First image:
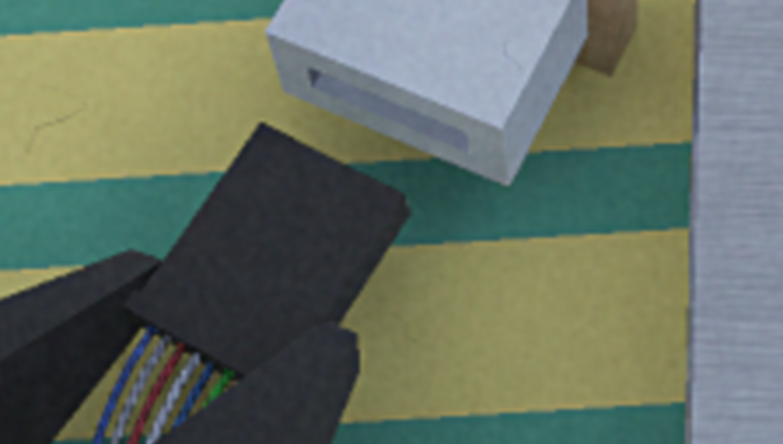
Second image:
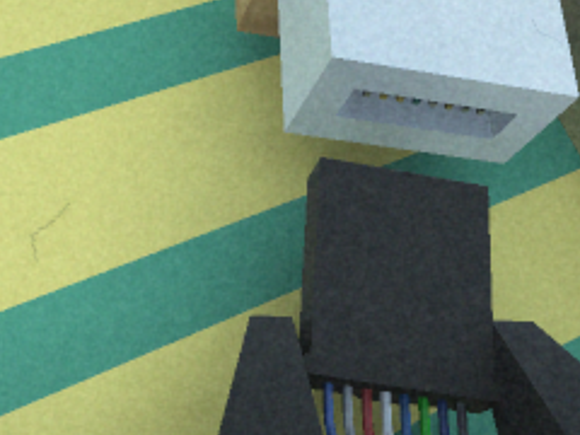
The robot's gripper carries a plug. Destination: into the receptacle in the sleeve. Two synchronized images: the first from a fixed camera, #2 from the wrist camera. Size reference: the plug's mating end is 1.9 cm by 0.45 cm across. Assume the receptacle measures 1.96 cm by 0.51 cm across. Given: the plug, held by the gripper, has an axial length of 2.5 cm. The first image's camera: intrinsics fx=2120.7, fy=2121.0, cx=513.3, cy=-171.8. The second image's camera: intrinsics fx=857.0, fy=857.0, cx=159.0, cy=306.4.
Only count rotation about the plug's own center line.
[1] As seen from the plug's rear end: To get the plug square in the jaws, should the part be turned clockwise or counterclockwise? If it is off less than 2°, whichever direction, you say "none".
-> counterclockwise

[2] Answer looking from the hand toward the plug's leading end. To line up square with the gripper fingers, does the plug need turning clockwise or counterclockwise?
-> counterclockwise
